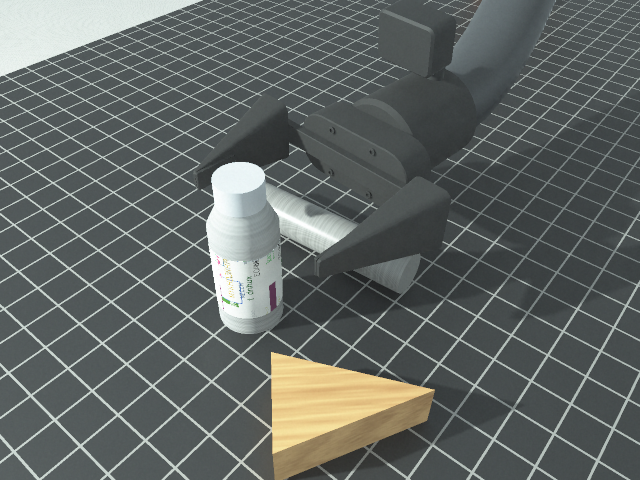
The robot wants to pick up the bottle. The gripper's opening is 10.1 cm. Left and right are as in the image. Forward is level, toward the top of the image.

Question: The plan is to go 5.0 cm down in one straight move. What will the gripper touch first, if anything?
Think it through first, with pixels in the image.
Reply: Path of the gripper's tip: [251, 221] to [256, 282]
Height above the table: 7.2 cm to 2.2 cm
After 2.1 cm, a finger hits the rod at [408, 259].
Answer: The rod
